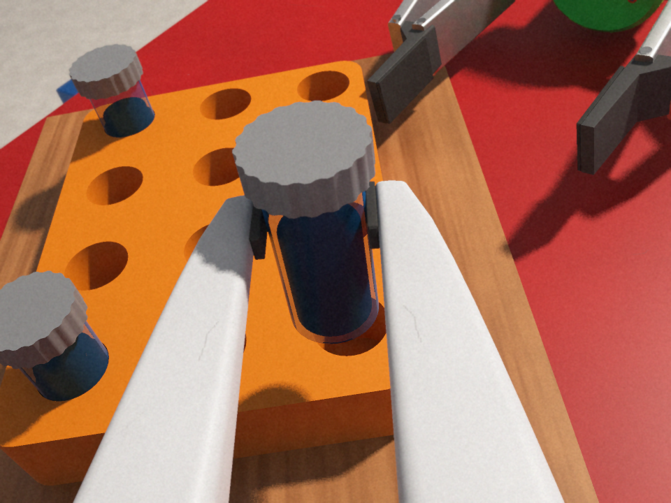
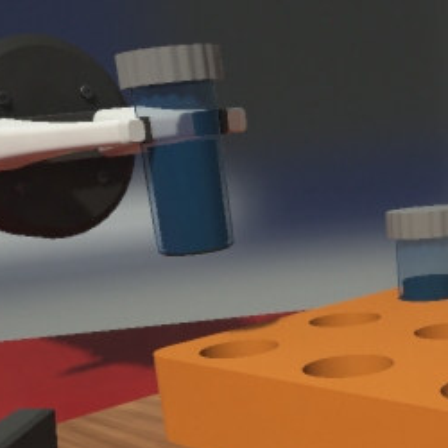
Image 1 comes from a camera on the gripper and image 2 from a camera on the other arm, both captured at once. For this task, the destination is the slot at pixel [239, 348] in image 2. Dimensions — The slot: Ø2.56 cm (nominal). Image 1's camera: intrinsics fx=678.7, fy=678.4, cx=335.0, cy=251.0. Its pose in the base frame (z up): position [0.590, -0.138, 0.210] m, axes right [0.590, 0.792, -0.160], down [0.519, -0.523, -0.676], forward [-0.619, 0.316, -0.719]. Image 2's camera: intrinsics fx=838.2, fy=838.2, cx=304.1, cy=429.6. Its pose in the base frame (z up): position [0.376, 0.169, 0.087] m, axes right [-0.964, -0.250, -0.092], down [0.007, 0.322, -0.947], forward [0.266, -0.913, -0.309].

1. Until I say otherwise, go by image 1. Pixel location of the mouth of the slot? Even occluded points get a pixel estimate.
x=350, y=323

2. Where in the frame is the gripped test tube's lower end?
x=334, y=310

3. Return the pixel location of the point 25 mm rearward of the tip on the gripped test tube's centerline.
x=322, y=247

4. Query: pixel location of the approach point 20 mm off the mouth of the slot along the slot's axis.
x=340, y=285

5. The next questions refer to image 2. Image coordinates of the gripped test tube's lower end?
x=196, y=249

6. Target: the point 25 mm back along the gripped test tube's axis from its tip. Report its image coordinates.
x=184, y=168

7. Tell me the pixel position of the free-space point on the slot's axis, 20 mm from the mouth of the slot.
x=231, y=285

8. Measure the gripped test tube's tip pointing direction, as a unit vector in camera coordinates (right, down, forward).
[0.10, 0.93, 0.35]

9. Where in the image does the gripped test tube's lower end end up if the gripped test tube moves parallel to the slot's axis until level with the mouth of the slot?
x=208, y=342

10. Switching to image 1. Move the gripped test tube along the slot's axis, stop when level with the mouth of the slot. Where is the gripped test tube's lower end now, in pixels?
x=350, y=370

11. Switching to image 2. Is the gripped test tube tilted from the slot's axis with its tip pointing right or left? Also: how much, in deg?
1 degree right

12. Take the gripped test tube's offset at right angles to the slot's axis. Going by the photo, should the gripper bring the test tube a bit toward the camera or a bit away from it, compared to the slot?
A bit toward the camera, 15 mm.

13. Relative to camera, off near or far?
Far

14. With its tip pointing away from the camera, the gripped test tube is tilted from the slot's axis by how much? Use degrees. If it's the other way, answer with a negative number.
3

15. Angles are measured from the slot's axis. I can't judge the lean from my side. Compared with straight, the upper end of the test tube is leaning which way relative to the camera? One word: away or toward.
toward

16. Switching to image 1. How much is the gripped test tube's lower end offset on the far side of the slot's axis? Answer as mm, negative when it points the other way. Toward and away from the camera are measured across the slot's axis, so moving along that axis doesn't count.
-18

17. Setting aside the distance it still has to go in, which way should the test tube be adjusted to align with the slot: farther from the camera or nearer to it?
Farther
